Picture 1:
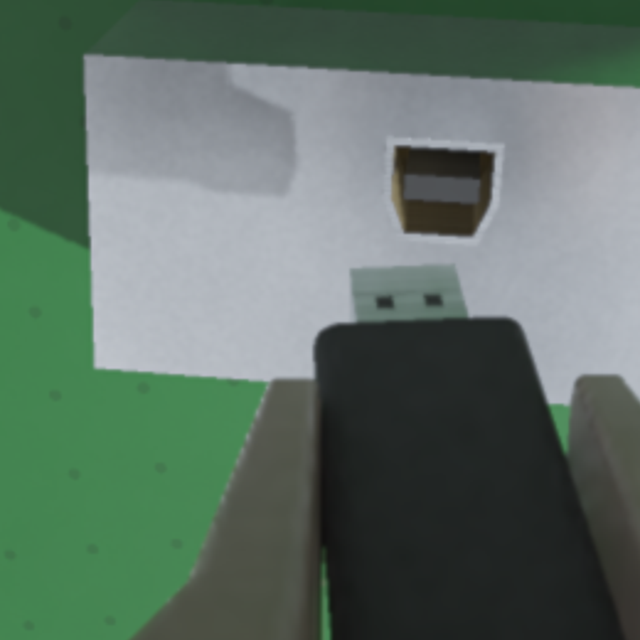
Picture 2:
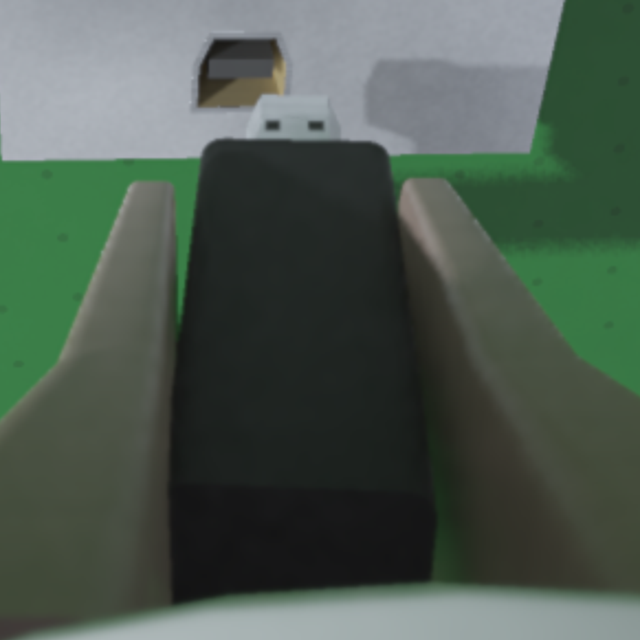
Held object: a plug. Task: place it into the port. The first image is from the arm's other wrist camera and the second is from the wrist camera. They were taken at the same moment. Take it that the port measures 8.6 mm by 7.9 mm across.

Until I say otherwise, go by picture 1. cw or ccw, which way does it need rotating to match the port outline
cw

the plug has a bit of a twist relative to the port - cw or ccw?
ccw

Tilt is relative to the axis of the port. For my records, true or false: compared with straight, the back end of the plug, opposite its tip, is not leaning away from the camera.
False

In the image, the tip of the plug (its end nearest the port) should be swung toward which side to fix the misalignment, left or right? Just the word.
right

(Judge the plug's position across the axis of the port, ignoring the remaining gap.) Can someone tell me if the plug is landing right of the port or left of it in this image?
It's landing left of it.

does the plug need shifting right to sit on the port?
yes

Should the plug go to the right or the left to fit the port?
It should go to the right.

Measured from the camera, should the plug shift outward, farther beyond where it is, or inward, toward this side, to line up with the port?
Inward
